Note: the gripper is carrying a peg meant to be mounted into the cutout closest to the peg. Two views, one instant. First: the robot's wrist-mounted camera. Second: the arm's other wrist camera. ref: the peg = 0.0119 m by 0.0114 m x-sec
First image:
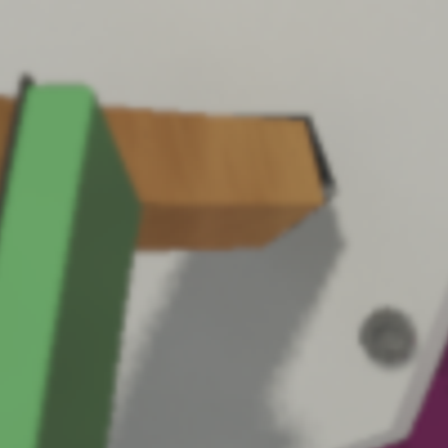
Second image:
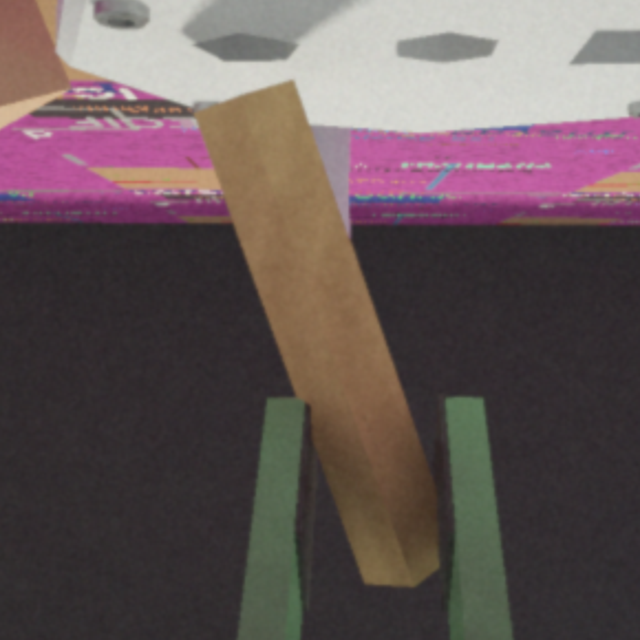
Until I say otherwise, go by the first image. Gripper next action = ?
Swing the peg's back end 19° right and 11° toward the bottom of the picture, pivoting on its tip. Move the peg 1 mm toward the bottom of the picture. Then guide it straight in.
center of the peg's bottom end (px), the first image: (264, 177)
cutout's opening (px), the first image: (271, 171)
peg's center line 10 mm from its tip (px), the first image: (205, 175)
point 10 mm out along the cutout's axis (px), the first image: (250, 195)
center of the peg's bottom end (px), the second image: (245, 96)
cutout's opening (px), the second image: (248, 49)
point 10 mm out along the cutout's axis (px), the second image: (247, 136)
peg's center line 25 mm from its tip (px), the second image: (317, 299)
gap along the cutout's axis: 5 mm
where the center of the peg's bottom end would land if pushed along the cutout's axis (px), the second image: (246, 50)
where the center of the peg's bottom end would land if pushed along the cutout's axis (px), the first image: (275, 165)
